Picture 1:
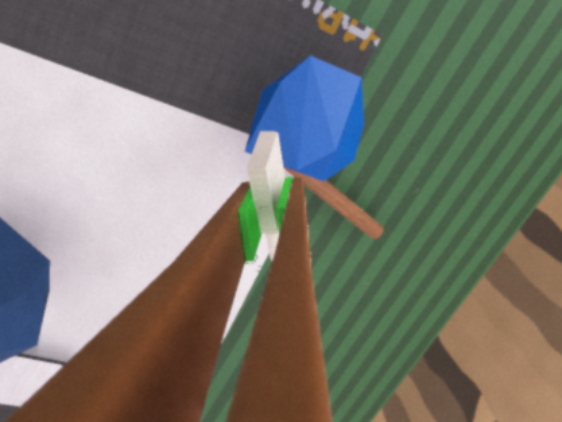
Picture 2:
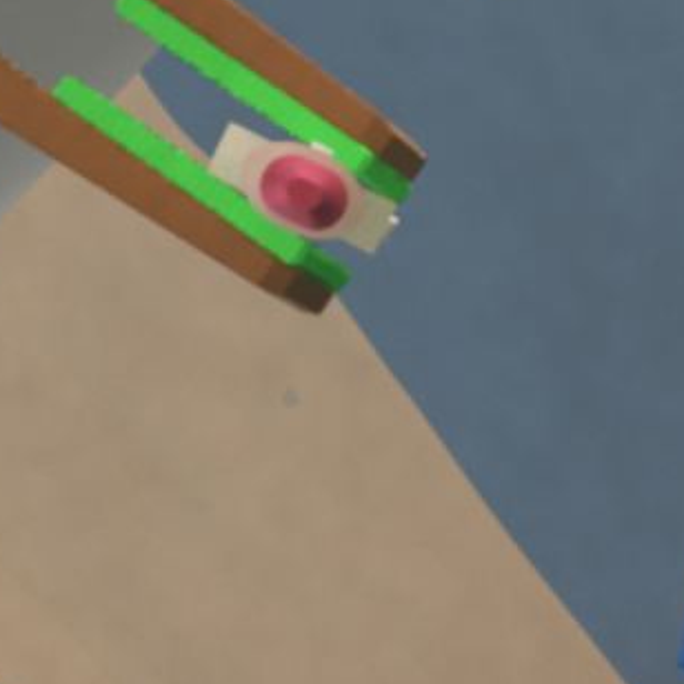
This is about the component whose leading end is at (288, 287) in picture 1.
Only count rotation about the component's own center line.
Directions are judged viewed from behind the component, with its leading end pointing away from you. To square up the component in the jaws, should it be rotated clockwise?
No

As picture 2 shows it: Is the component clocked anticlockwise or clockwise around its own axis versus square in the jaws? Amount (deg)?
Anticlockwise, 8.6°

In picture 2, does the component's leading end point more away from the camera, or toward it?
Toward

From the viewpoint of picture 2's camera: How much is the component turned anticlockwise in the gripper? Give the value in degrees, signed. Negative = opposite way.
+8.6
